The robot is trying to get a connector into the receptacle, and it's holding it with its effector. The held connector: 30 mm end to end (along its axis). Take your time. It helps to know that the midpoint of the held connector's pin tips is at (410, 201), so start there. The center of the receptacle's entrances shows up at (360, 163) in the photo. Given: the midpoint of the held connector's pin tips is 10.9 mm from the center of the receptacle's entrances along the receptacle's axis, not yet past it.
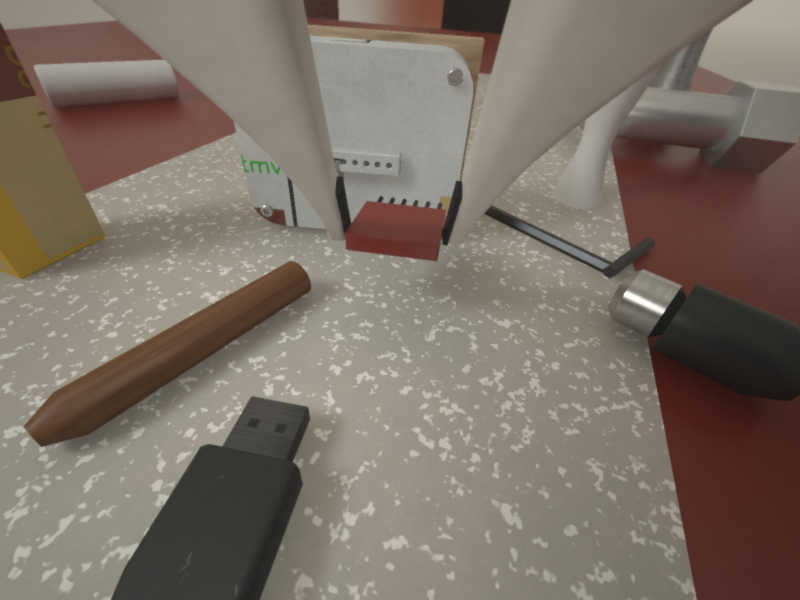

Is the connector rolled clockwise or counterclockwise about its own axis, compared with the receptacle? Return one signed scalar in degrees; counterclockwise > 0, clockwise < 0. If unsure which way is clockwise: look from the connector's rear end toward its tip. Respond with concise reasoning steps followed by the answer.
Across its tip, its midline runs from (379, 198) to (441, 204)
Matched to the receptacle, that would run from (379, 197) to (441, 205)
So it's rolled about 1° counterclockwise
Answer: 1
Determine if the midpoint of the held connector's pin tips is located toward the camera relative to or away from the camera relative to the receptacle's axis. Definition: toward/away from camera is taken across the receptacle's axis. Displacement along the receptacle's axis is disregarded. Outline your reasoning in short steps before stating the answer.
Tip at (410, 201), receptacle at (360, 163)
Gap along the axis ≈ 10.9 mm
Pushed straight in, it lands at (412, 186)
Its miss has a component of 6.2 px away from the camera
Scale that way ≈ 3.1 px/mm
Offset = 6.2 / 3.1 = 2.0 mm
Answer: Away
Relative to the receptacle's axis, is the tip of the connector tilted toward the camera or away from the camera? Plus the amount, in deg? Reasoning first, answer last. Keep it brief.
If it were straight, the connector would be seen about 25° from end-on
It's seen about 22° from end-on
Its rear end leans 25 - 22 = 3° toward the camera, so its tip points away from the camera
Answer: 3° away
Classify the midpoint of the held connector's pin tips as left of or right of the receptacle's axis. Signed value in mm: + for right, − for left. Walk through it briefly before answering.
Tip at (410, 201), receptacle at (360, 163)
Gap along the axis ≈ 10.9 mm
Pushed straight in, it lands at (412, 186)
Its miss has a component of 56.0 px right
Scale that way ≈ 3.24 px/mm
Offset = 56.0 / 3.24 = 17.3 mm
Answer: 17.3
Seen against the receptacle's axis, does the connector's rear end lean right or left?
Left
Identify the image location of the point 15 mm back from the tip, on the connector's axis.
(401, 222)
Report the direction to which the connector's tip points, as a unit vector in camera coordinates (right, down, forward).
[0.17, -0.57, 0.81]
